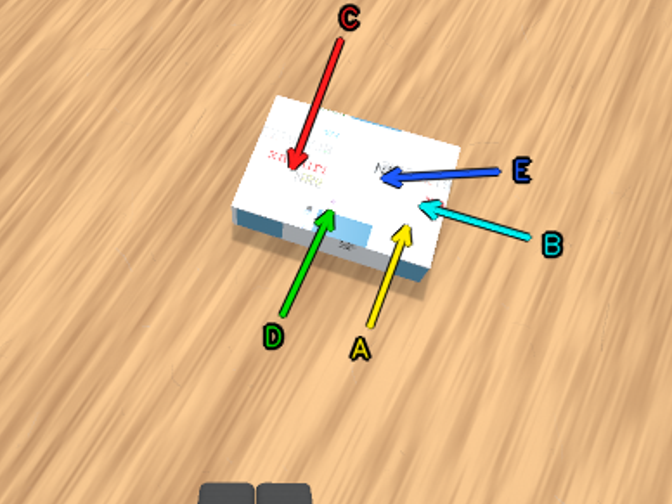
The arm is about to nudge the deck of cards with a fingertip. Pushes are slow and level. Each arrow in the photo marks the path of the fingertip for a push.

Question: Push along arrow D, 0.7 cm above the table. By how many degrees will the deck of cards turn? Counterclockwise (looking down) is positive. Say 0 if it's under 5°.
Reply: 0
